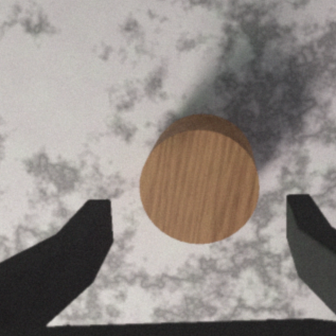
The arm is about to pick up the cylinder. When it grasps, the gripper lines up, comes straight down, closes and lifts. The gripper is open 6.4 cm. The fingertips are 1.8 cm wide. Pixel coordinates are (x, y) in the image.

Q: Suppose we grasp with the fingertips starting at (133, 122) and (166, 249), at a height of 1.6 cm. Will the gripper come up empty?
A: Yes.
